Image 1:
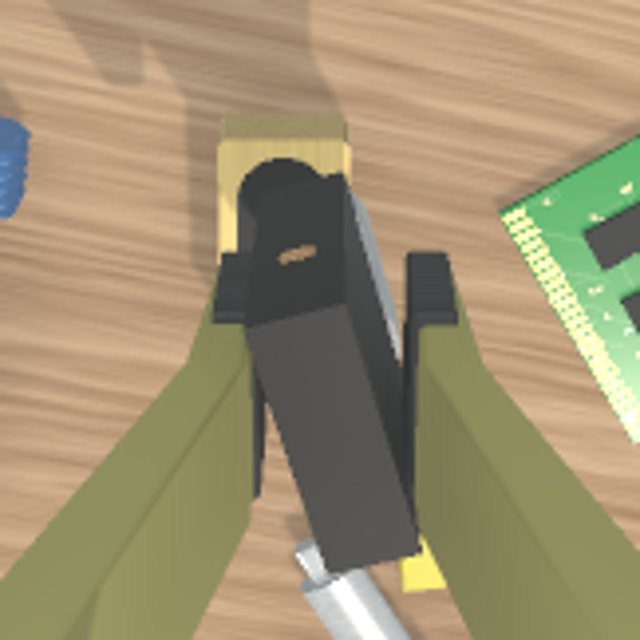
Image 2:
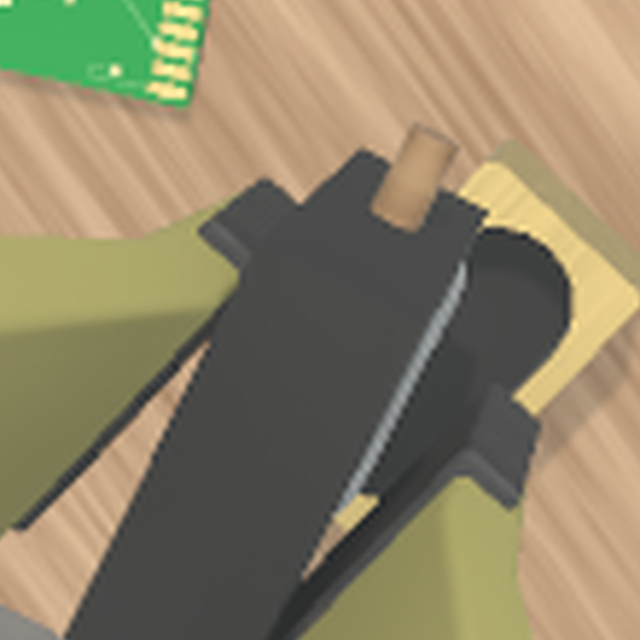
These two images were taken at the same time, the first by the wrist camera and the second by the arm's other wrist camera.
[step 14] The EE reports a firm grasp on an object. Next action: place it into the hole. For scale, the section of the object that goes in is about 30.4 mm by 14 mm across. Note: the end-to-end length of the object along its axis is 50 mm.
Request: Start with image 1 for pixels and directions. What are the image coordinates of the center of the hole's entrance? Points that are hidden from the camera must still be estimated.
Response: (283, 251)
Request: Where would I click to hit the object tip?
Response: (336, 271)
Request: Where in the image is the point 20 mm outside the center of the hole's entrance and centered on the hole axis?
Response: (282, 305)
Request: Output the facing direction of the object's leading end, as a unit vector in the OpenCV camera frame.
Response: [0.02, -0.43, 0.90]
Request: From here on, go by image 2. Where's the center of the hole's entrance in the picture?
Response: (438, 364)
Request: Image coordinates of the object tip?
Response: (349, 339)
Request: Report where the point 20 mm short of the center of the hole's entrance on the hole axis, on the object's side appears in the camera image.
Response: (401, 422)
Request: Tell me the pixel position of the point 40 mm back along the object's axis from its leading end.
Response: (255, 471)
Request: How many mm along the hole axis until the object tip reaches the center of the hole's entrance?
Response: 9.9 mm
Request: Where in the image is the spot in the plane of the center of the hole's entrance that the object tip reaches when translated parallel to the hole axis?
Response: (370, 314)
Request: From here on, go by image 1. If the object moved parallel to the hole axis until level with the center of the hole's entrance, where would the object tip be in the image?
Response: (334, 246)
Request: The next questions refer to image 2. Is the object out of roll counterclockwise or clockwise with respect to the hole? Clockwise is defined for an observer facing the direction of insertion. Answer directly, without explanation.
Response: Counterclockwise
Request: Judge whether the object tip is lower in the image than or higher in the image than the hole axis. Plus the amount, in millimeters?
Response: Higher, 4.8 mm
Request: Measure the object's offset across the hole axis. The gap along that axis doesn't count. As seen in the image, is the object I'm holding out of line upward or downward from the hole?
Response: upward
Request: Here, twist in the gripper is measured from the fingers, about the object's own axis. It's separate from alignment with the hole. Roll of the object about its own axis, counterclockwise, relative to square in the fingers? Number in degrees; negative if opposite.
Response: 16
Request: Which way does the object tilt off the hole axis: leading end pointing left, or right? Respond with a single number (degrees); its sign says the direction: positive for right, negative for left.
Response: -2
